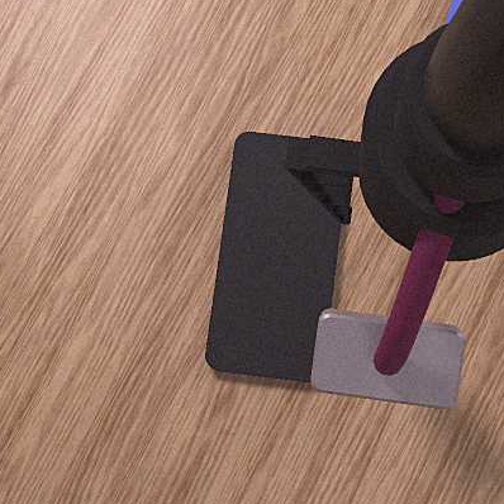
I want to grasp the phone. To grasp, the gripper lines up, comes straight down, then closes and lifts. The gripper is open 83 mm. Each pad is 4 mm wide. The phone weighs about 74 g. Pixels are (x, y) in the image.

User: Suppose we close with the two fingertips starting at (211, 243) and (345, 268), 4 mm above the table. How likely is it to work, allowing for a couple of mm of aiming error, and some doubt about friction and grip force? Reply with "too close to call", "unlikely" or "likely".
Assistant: likely
